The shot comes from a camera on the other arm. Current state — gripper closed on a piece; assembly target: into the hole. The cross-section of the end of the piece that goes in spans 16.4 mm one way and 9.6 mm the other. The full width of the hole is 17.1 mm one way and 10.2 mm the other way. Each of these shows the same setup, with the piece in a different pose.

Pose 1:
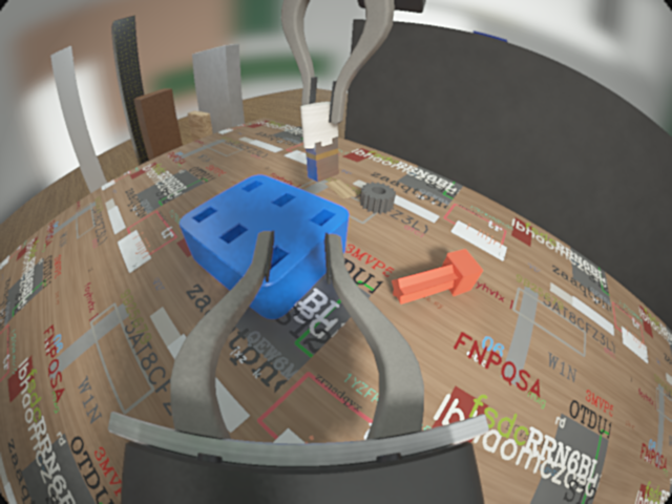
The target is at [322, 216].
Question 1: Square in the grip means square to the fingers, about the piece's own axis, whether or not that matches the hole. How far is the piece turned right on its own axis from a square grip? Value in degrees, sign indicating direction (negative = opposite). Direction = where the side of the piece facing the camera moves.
-18

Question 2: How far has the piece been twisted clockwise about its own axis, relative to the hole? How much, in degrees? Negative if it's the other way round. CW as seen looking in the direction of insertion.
14
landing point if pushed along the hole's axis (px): [322, 216]
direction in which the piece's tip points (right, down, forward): [0.03, 0.75, 0.66]

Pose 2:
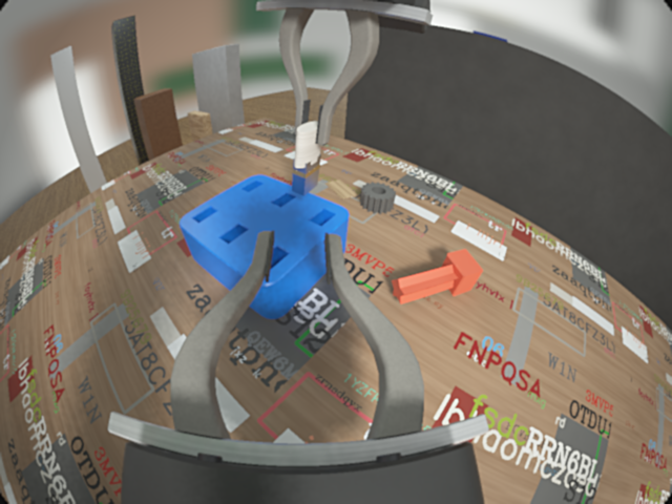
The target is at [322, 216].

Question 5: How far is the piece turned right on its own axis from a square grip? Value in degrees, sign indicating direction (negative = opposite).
7

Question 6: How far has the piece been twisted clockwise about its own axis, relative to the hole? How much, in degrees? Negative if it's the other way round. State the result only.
-6
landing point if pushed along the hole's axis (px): [305, 208]
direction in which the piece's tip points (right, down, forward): [-0.15, 0.66, 0.74]

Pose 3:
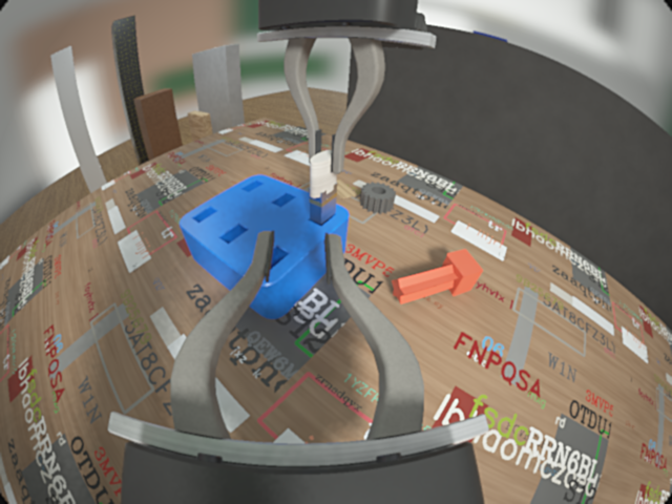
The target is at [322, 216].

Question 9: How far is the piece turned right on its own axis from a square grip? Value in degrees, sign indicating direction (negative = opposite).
0

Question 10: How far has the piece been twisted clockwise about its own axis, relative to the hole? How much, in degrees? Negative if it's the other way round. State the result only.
0
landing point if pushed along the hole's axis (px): [322, 216]
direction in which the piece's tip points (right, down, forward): [-0.05, 0.71, 0.70]

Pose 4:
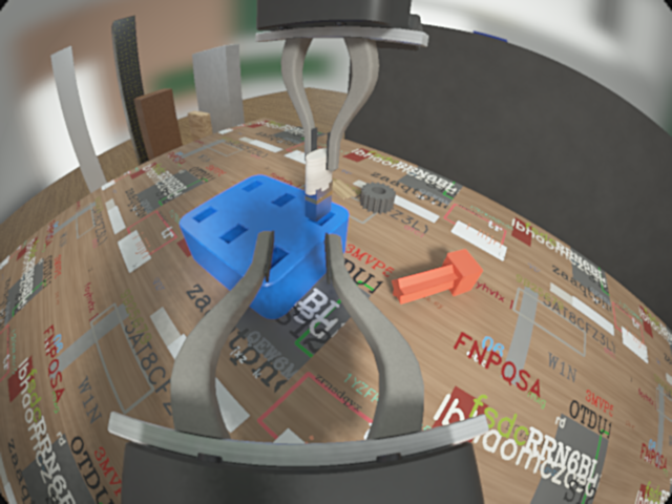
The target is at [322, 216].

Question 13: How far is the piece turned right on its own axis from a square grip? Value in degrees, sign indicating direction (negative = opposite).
0

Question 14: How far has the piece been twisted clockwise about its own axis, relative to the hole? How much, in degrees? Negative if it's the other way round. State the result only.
0
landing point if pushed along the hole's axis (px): [318, 214]
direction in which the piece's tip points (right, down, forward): [-0.06, 0.73, 0.68]

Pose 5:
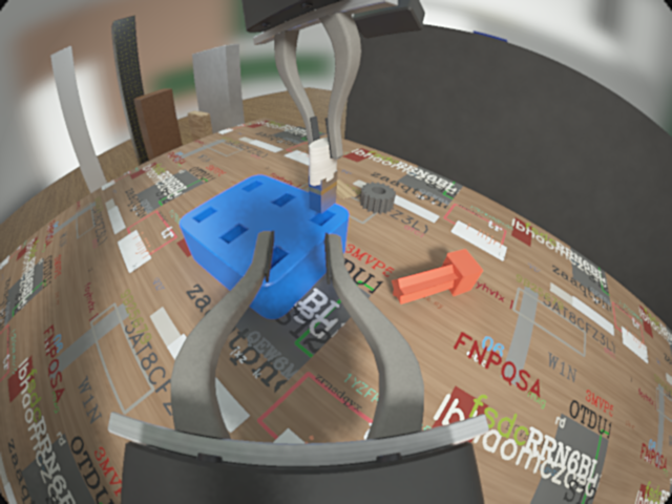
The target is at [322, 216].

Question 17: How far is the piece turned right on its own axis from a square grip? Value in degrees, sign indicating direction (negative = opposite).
11

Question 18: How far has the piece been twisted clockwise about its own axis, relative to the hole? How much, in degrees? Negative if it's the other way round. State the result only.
0
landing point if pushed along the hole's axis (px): [322, 216]
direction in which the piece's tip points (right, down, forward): [-0.04, 0.72, 0.70]

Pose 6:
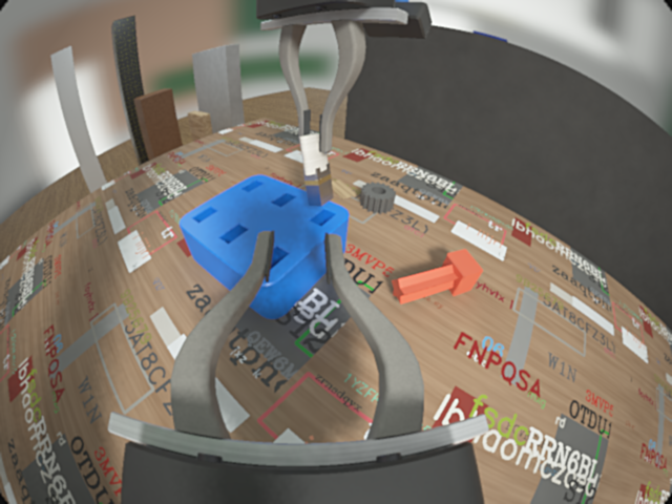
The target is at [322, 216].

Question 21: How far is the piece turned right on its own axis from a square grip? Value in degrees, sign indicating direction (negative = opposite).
17

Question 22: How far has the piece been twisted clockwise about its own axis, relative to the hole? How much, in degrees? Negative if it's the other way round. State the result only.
-8
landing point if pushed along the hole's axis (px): [321, 215]
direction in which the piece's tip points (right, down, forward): [0.11, 0.86, 0.49]

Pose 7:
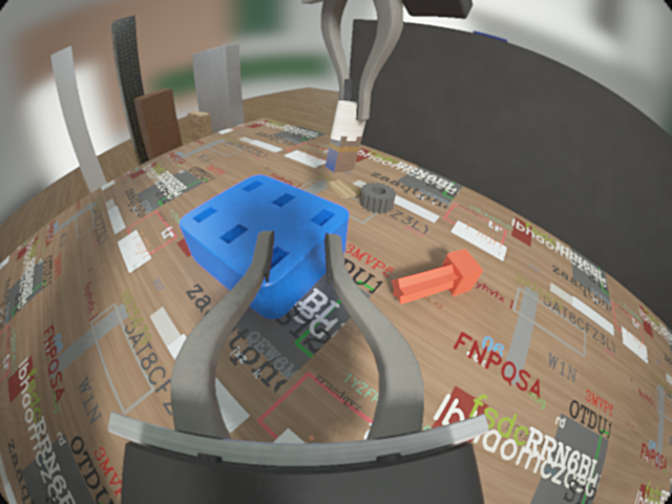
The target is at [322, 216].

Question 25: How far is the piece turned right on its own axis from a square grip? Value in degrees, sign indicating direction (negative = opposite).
0

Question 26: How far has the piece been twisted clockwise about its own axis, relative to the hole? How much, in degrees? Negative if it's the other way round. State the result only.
18
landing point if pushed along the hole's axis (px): [336, 206]
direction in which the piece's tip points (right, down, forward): [-0.20, 0.76, 0.62]

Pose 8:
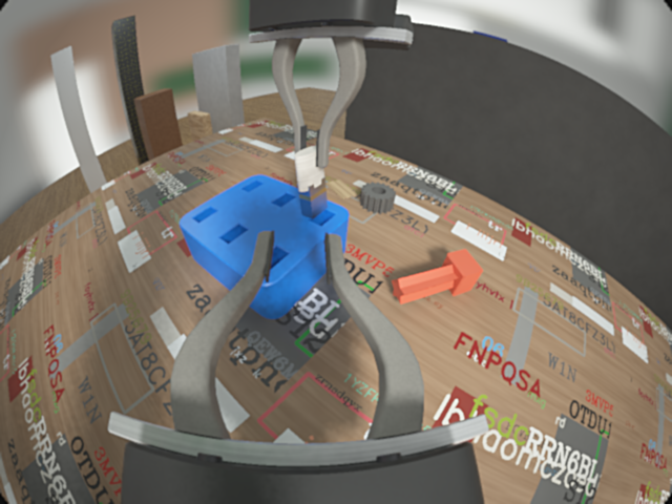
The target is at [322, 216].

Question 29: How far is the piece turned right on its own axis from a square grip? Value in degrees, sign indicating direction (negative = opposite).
0

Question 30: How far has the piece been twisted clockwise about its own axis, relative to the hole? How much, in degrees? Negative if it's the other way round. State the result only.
0
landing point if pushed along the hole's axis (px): [314, 212]
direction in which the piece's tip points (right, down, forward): [0.04, 0.76, 0.65]
